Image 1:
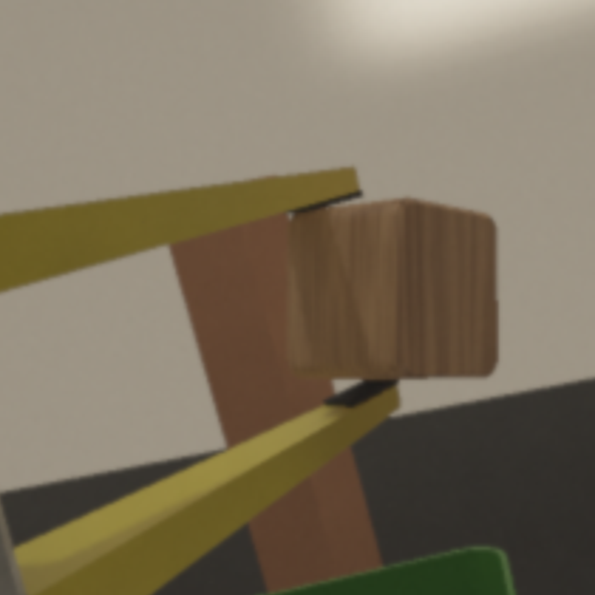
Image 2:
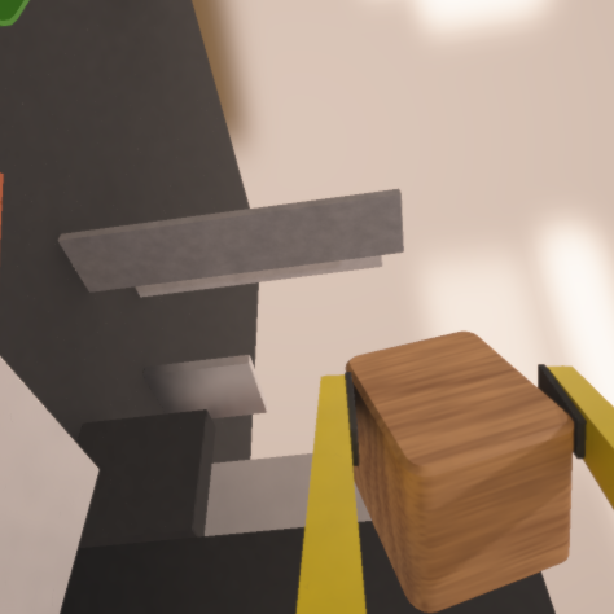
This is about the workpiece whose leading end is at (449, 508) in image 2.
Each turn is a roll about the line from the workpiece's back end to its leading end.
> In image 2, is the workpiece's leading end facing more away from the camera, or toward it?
away
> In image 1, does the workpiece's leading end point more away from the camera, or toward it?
toward
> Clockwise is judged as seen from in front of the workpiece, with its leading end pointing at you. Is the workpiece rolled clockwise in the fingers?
yes
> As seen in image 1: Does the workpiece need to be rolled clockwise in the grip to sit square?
no
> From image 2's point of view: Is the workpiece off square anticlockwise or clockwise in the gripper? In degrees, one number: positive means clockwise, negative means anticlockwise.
-17.0
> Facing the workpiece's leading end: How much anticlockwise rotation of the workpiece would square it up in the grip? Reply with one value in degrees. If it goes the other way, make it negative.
17.0
